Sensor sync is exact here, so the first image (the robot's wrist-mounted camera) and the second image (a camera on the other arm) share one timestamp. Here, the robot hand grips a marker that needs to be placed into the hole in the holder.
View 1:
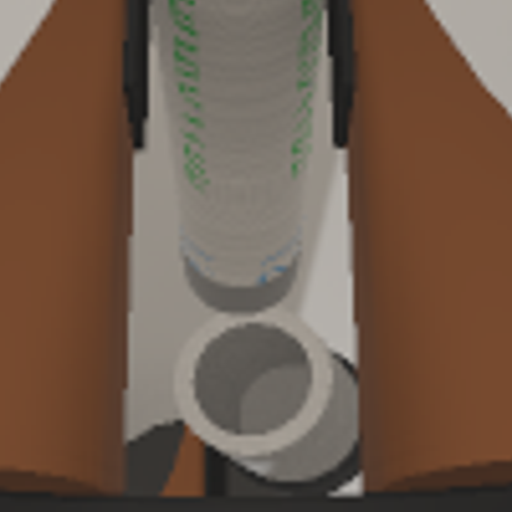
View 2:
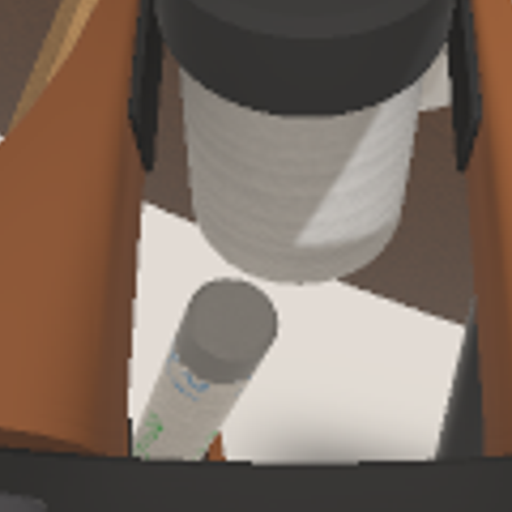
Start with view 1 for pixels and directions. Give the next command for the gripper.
Swing the marker's tail end 13° left and 2° down in the image, pivoting on its leading end. Shift the marker 7 mm left and 5 mm down in the image. Then guide it straight in.
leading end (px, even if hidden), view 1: (241, 265)
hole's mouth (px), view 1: (252, 379)
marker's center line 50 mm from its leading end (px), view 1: (239, 59)
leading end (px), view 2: (234, 316)
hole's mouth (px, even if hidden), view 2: (297, 194)
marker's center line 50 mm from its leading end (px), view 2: (176, 428)
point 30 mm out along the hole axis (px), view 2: (292, 317)
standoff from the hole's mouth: 39 mm
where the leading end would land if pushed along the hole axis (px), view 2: (225, 159)
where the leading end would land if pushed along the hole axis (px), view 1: (304, 342)
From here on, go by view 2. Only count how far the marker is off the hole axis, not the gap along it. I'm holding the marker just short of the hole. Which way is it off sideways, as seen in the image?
Left.
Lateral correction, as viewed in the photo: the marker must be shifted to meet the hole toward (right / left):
Right
